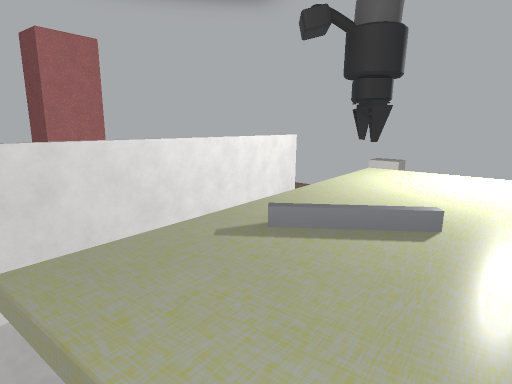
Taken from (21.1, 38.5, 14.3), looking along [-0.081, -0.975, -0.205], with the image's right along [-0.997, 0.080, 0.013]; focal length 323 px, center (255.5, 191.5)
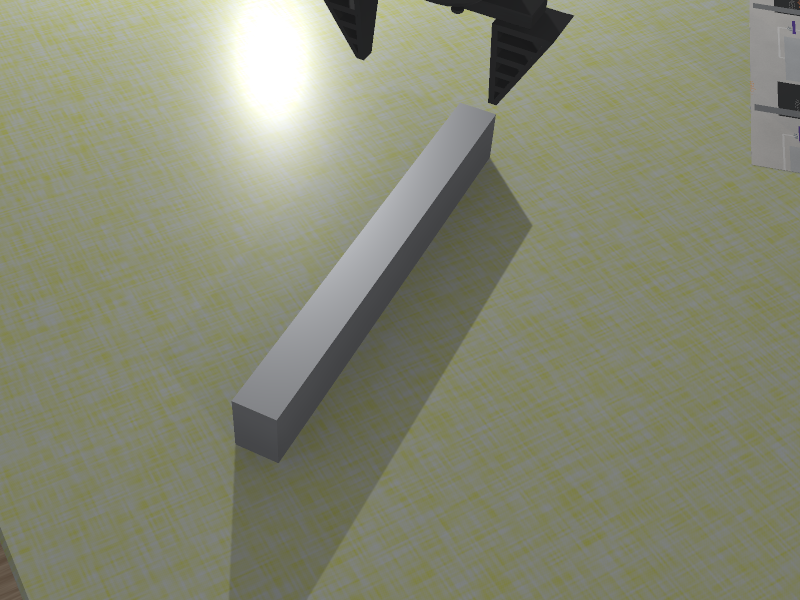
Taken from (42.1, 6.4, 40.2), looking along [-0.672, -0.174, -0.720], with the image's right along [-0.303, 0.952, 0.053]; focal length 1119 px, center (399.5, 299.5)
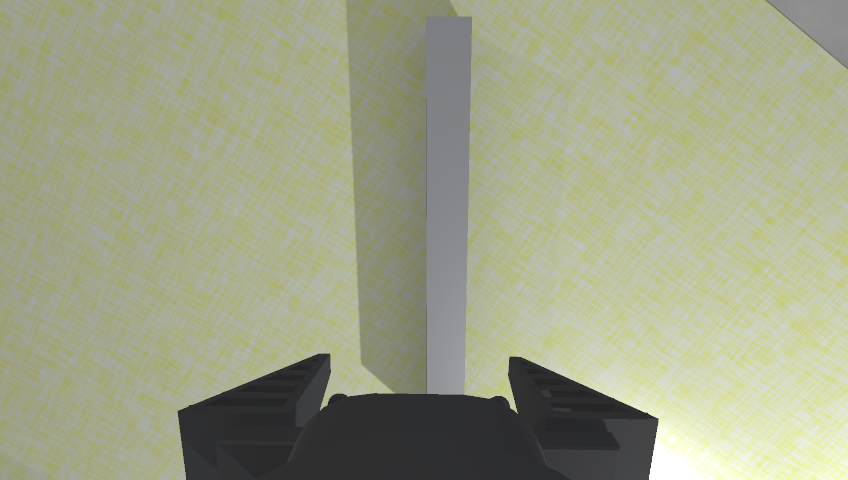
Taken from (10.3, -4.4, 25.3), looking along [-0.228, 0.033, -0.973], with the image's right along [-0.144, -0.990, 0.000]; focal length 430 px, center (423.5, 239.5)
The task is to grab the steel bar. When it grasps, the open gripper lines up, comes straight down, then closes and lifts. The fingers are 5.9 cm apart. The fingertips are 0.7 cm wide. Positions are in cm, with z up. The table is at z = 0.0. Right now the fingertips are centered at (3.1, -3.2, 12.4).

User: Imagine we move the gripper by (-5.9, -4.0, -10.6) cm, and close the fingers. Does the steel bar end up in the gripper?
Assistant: No
